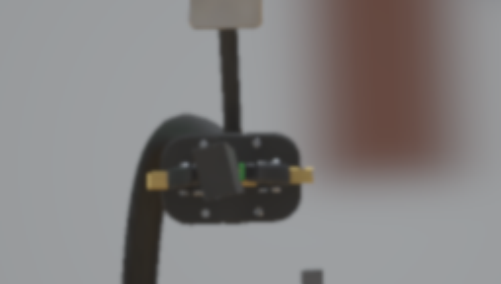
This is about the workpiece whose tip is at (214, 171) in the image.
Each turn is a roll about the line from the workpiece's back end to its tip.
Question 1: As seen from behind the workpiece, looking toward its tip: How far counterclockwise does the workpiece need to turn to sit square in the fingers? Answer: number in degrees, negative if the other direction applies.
12
